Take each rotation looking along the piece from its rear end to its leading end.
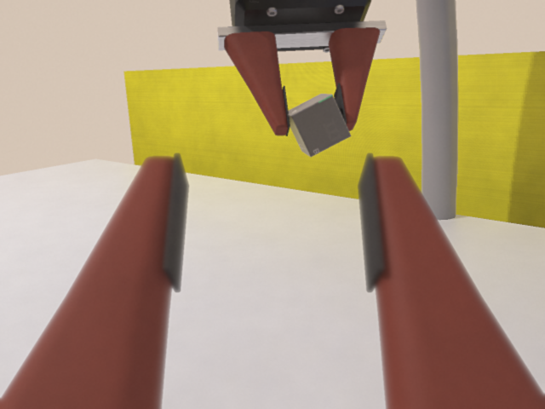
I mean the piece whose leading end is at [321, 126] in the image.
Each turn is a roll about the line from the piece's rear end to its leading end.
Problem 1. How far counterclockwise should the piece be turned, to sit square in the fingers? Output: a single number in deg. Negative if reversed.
24
